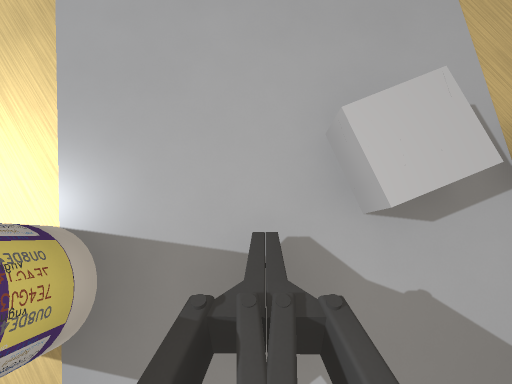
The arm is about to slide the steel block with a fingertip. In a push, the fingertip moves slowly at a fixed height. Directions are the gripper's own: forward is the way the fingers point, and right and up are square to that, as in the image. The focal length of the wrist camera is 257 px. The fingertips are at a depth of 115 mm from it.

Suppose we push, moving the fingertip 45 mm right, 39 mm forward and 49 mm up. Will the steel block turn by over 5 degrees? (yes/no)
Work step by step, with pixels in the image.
The push goes from (265, 248) to (357, 115).
In the image, it goes mostly up.
The center of mass is at (401, 145). Projected to the push's height, it's at (395, 149).
The push's line passes left of the center of mass.
Pushing up, left of the center of mass, turns it clockwise.
Answer: yes

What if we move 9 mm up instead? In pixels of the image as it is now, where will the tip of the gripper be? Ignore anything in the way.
(265, 232)

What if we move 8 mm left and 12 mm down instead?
(249, 269)

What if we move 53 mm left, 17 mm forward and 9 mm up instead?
(158, 211)

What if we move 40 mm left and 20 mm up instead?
(168, 212)

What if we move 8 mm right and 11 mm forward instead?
(281, 233)
